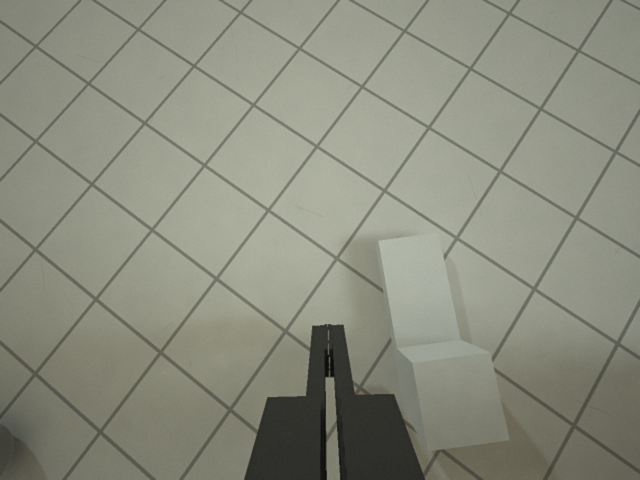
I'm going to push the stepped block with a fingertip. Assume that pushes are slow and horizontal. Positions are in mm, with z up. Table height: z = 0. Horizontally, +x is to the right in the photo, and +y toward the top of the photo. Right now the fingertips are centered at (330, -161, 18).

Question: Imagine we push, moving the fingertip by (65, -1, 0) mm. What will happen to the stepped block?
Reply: It slides along with almost no turn.

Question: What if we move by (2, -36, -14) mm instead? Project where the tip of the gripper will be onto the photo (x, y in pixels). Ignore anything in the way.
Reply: (331, 397)
